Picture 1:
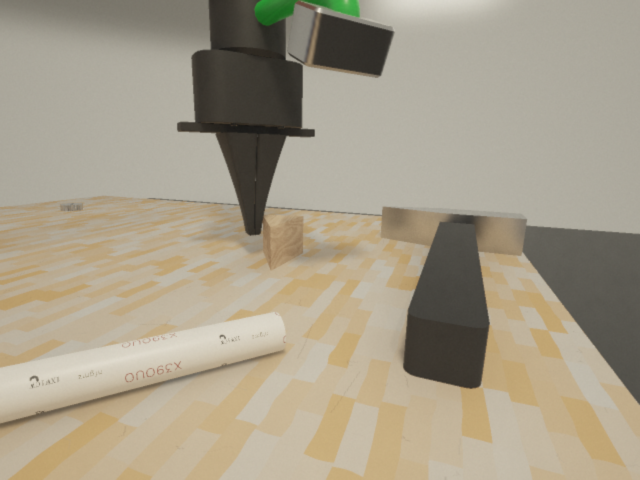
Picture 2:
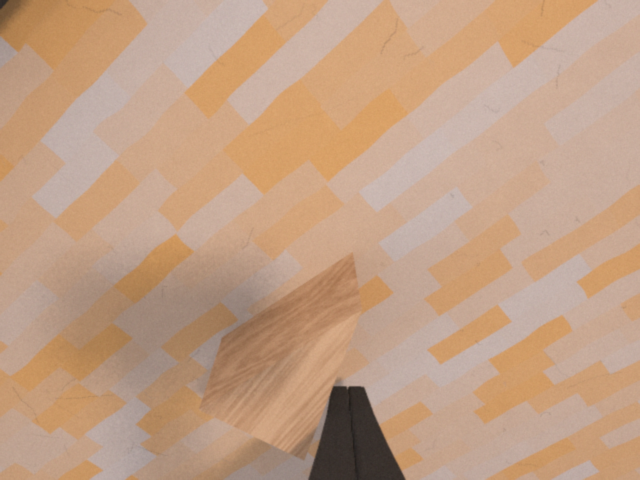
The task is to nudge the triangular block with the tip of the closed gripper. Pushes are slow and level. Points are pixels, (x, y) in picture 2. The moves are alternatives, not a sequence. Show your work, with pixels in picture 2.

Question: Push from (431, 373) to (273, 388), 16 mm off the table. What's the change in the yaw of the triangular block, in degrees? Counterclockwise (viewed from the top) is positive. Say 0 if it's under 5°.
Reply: Center of mass: (289, 358)
Looking along the push, its line passes 11 mm left of the center of mass.
Pushing on the left turns it clockwise.
Answer: -38

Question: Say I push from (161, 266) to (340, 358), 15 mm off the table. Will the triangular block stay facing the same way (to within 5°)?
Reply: Center of mass: (289, 358)
Looking along the push, its line passes 8 mm left of the center of mass.
Pushing on the left turns it clockwise.
Answer: No.

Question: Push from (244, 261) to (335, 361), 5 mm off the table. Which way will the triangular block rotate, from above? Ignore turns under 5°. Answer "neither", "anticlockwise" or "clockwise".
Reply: Center of mass: (289, 358)
Looking along the push, its line passes 5 mm left of the center of mass.
Pushing on the left turns it clockwise.
Answer: clockwise
